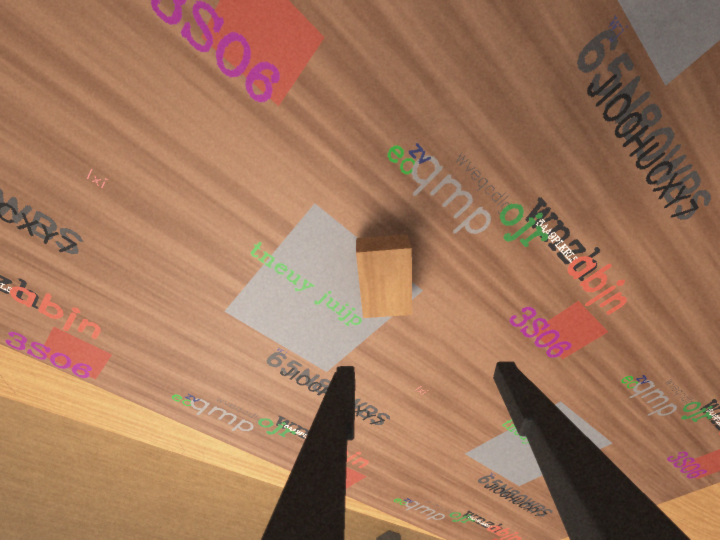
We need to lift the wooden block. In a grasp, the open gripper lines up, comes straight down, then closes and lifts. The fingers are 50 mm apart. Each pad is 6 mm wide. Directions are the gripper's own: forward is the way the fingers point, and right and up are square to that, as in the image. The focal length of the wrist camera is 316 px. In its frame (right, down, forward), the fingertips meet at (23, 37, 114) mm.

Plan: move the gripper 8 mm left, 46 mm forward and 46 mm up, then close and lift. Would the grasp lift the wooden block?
No
